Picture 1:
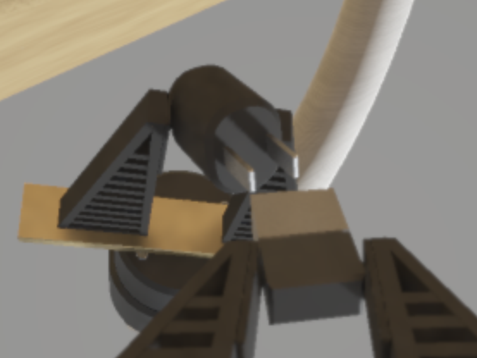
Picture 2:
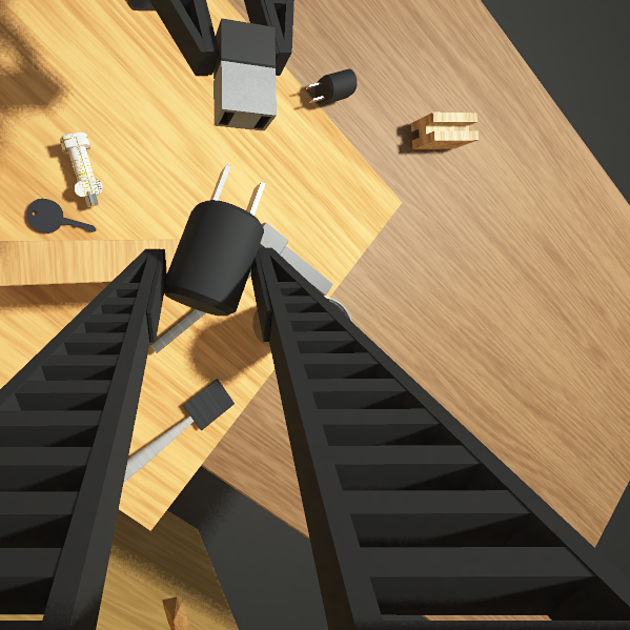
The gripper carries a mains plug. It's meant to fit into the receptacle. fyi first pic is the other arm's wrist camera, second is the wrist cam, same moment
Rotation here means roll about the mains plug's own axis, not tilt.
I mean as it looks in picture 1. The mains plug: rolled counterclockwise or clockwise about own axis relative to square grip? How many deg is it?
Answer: Counterclockwise, 16 deg
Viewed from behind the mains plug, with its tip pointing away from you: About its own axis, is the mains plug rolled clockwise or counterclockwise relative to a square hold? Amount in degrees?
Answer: Clockwise, 16 deg
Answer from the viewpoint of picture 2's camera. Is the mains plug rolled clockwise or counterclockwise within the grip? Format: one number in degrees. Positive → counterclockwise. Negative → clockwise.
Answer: -16
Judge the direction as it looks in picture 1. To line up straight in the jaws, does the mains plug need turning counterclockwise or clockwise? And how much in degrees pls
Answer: Clockwise, 16 deg
